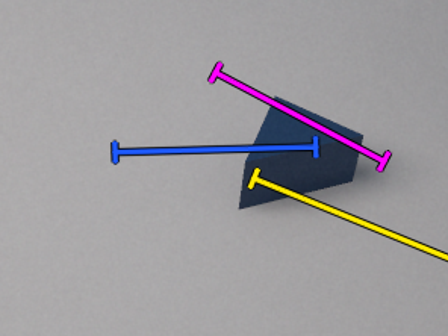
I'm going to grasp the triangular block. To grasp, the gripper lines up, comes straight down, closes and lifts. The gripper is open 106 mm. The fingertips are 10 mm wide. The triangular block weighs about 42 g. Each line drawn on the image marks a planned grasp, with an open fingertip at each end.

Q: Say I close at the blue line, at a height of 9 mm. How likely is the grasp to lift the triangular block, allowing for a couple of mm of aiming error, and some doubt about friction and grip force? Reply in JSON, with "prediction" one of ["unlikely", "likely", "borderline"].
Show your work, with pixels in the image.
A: Open fingertips: (115, 152) and (315, 146)
Way in: a finger hits the triangular block at (325, 122).
Answer: {"prediction": "unlikely"}
